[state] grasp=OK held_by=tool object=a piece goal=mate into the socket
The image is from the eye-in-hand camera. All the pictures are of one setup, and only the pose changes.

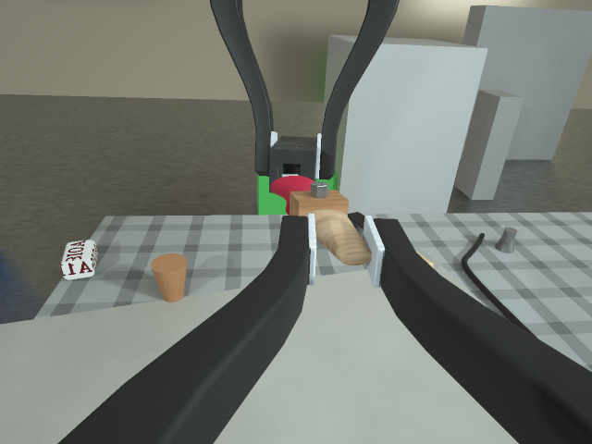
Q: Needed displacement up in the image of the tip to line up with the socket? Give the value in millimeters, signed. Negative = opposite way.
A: 1.6
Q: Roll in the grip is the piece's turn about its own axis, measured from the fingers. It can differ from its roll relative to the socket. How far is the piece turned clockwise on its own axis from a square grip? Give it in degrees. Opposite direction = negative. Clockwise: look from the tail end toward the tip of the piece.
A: 0.1
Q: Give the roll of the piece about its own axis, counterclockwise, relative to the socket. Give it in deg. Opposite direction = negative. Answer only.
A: 0.0
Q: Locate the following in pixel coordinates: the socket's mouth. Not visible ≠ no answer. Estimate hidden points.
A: (291, 172)

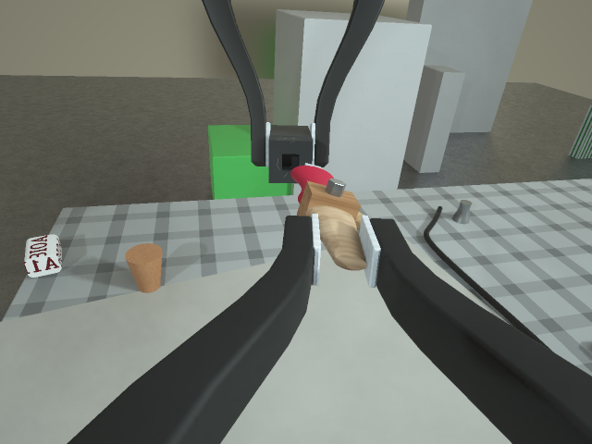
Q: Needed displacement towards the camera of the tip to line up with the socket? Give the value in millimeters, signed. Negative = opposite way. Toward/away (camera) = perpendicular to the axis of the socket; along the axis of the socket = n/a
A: 1.0
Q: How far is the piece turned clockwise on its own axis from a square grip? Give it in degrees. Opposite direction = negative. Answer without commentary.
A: 15.0
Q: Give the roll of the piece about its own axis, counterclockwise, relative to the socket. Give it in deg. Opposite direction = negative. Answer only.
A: -14.9
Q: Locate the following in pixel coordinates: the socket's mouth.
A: (290, 162)

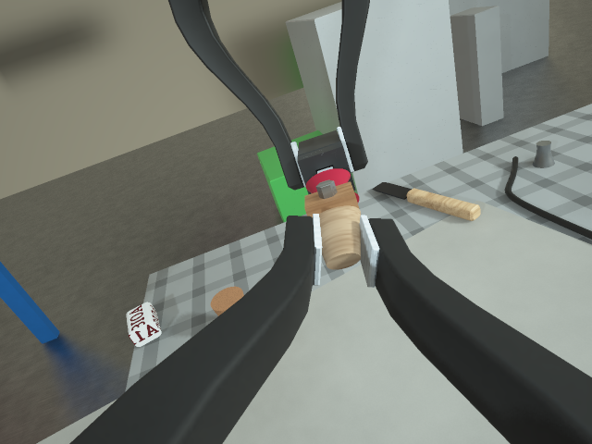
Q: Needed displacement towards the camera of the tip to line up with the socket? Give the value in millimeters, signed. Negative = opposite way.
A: 0.0
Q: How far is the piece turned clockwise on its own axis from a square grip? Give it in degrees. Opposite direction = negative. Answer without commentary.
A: -20.2
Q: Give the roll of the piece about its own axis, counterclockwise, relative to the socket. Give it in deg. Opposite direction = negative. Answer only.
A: 0.0
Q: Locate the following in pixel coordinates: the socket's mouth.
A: (326, 175)

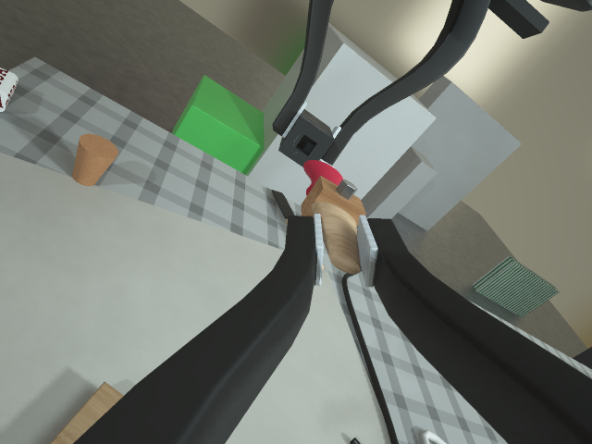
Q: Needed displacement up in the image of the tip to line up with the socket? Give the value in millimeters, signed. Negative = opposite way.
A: 2.8
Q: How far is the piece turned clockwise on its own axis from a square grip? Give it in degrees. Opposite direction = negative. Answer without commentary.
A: 29.7
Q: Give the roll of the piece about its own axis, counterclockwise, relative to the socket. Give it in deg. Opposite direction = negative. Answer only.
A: 3.2
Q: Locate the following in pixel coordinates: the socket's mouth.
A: (306, 145)

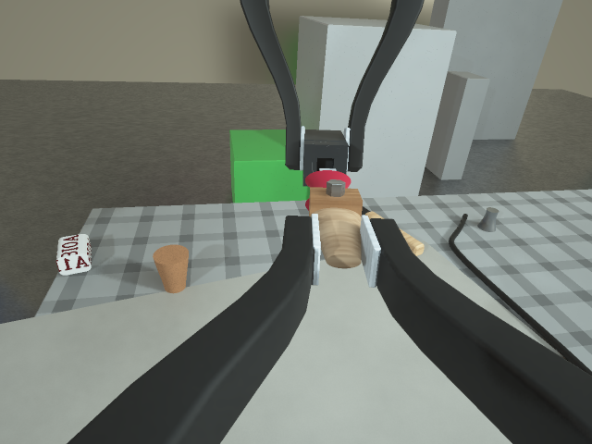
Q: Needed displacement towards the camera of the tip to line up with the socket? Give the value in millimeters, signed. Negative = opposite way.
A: 0.0
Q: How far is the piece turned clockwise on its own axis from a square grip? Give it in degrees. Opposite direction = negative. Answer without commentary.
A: 0.0
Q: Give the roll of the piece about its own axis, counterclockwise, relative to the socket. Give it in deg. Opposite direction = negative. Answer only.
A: 0.0
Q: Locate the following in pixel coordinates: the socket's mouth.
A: (325, 166)

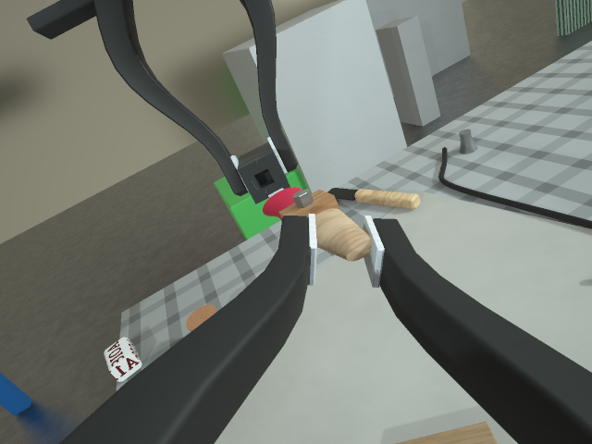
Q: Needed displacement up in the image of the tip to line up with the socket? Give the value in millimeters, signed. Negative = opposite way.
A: 0.6
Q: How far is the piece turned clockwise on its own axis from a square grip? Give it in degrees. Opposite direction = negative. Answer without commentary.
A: -27.4
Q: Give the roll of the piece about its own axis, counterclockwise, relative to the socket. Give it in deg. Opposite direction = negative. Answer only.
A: -1.1
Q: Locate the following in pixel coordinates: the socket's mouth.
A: (264, 178)

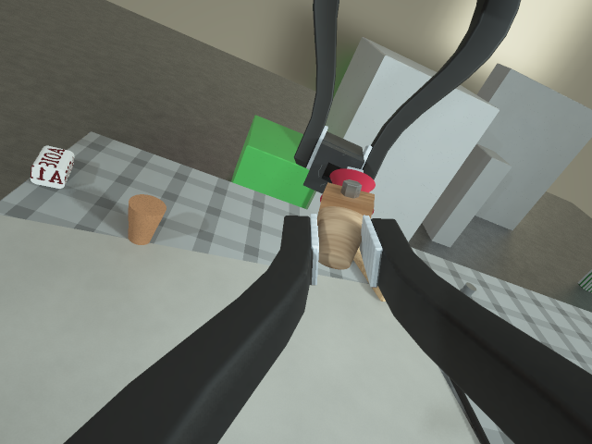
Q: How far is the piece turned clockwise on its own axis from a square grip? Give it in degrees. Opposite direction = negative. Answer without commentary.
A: 9.4
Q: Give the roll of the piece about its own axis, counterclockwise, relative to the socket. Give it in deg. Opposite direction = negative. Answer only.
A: 11.2
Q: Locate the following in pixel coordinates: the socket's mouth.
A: (333, 174)

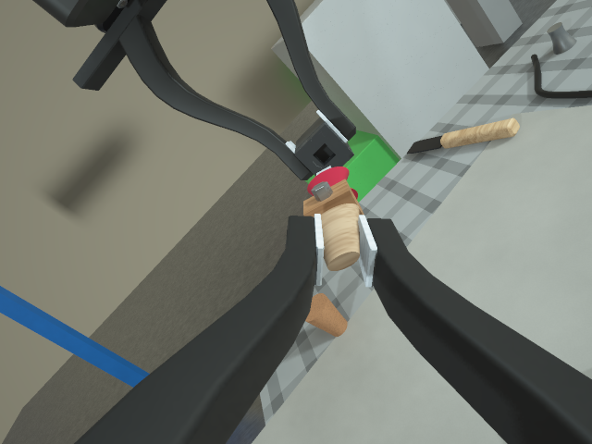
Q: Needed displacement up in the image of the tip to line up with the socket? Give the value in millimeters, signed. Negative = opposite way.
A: 3.9
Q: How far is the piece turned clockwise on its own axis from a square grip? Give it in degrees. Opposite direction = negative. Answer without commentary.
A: -31.6
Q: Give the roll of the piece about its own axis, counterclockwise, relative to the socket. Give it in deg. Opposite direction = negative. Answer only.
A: -15.3
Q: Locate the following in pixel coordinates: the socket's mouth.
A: (324, 155)
